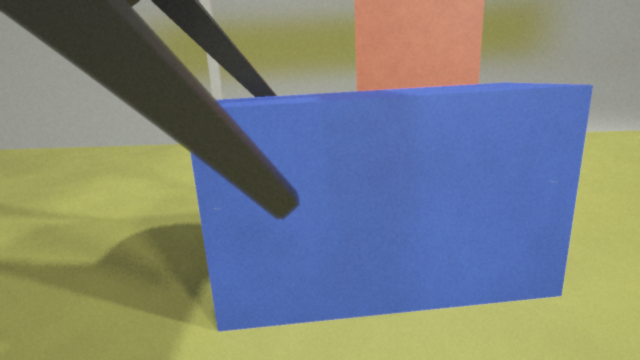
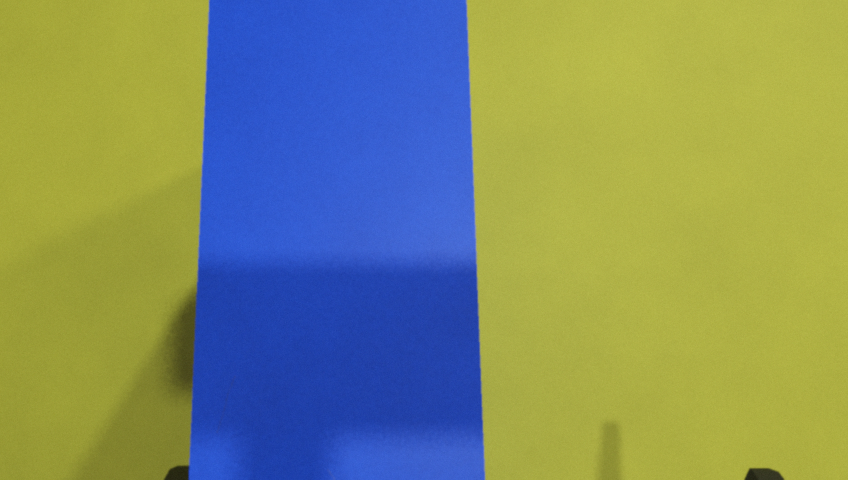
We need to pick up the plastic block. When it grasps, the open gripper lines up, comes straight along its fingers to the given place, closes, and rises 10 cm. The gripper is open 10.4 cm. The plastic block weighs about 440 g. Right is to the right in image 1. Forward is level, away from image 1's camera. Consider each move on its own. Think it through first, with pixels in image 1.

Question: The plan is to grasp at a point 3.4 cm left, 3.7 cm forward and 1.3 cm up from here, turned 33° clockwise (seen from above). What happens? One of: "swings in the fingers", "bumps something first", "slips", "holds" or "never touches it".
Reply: Open fingertips: [78, 121] and [287, 94]
Their height above the table: 7.6 cm
Way in: clear.
The fingers overlap it by 0.3 cm from their tips.
They meet a corner or a slope.
That's too steep for friction to hold.
Answer: slips

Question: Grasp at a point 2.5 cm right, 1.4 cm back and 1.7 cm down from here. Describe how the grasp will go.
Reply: Open fingertips: [354, 168] and [460, 335]
Their height above the table: 4.6 cm
Way in: a finger hits the plastic block at [283, 97].
Answer: A finger hits the plastic block on the way in.

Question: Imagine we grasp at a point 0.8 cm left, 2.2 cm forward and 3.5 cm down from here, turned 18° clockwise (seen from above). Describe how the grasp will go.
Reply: Open fingertips: [216, 303] and [316, 186]
Their height above the table: 2.8 cm
Way in: clear.
The fingers overlap it by 5.2 cm from their tips.
Width at the pads: 5.7 cm
Once gripped, the pads press on it about 10° from head-on.
Weight: about 440 g
Center of mass: [378, 192]
That's more twist than the pads can resist.
Answer: It swings in the fingers, since they grip too far from its center of mass.

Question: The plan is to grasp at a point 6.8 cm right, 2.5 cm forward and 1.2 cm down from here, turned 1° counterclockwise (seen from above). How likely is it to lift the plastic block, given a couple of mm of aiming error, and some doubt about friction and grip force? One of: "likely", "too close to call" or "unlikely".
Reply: Open fingertips: [428, 136] and [580, 202]
Their height above the table: 5.1 cm
Way in: clear.
The fingers overlap it by 3.6 cm from their tips.
Width at the pads: 5.0 cm
Once gripped, the pads press on it head-on.
Weight: about 440 g
Center of mass: [378, 192]
The pads can hold that.
Answer: likely
